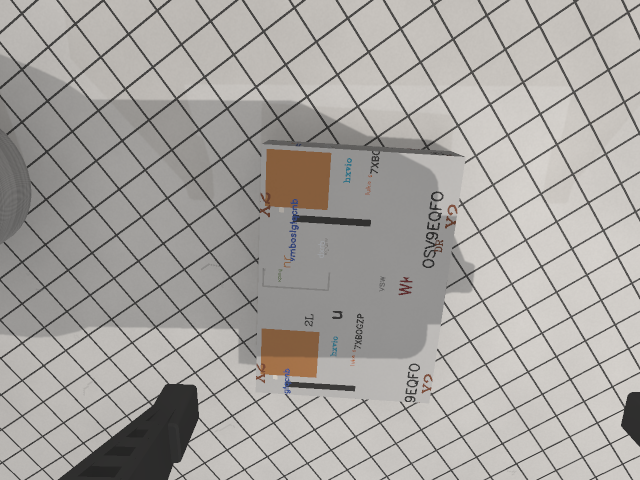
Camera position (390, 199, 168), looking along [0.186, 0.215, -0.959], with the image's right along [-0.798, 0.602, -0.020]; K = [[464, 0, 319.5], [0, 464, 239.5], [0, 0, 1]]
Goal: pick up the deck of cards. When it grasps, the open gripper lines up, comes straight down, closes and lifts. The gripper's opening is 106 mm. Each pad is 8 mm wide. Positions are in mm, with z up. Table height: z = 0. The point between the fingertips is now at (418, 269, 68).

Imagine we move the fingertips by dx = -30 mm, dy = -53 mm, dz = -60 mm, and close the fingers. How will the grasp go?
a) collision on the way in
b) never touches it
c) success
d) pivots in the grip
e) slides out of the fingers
e
